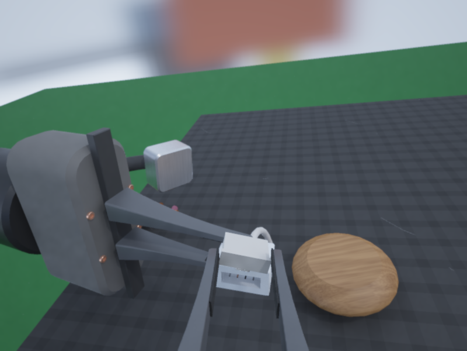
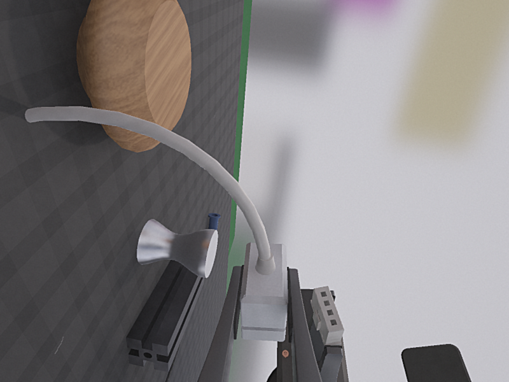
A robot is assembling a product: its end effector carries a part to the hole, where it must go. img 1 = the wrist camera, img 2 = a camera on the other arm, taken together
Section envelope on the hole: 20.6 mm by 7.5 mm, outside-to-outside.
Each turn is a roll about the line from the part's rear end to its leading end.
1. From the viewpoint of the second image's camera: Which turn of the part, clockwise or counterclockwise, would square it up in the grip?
Clockwise

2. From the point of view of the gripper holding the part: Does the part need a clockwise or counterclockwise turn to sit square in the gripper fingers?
Counterclockwise

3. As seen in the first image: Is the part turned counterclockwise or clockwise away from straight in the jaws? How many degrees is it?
Clockwise, 13°
